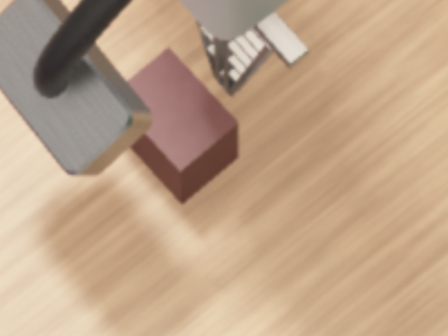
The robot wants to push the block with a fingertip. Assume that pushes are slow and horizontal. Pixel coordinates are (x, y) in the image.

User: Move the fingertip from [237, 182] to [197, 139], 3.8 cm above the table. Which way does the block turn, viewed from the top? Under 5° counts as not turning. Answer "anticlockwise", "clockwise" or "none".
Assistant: none
